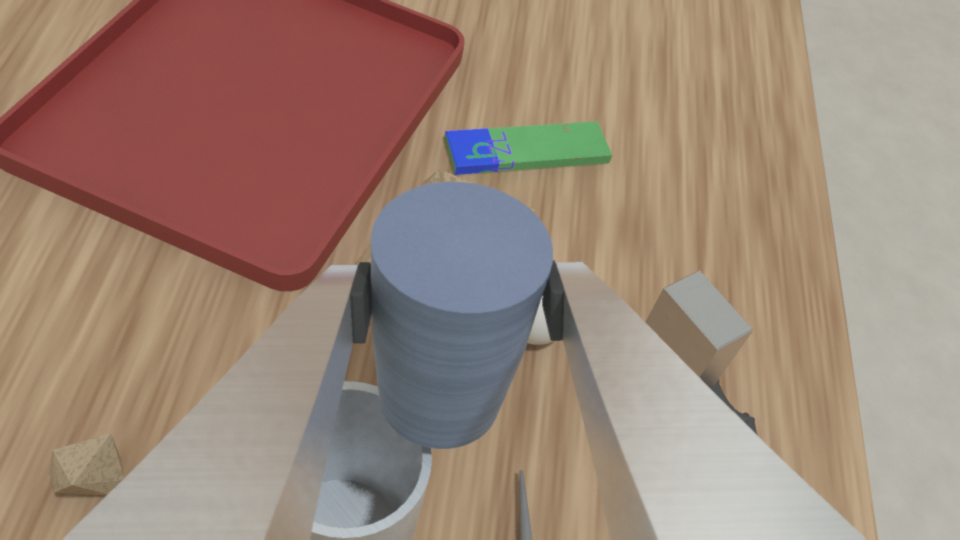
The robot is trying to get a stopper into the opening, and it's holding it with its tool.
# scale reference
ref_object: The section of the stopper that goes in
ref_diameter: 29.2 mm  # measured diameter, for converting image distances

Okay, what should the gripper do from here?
Swing the stopper's tail end 3° right and 6° toward the camera, pivoting on its tip. Move the stopper 16 mm left and 14 mm toward the camera. Then slide it straight in.

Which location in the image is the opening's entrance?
x=347, y=455

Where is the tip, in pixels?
x=439, y=397

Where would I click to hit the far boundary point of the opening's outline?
x=360, y=390

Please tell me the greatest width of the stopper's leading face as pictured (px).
120 px

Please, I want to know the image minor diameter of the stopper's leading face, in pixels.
98 px

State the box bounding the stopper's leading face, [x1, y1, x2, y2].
[379, 349, 499, 449]

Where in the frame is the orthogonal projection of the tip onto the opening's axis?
x=348, y=447

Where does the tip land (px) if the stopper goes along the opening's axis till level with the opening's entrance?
x=437, y=405

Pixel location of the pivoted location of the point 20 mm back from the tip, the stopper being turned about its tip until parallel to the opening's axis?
x=452, y=345

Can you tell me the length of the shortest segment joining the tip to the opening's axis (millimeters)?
22 mm
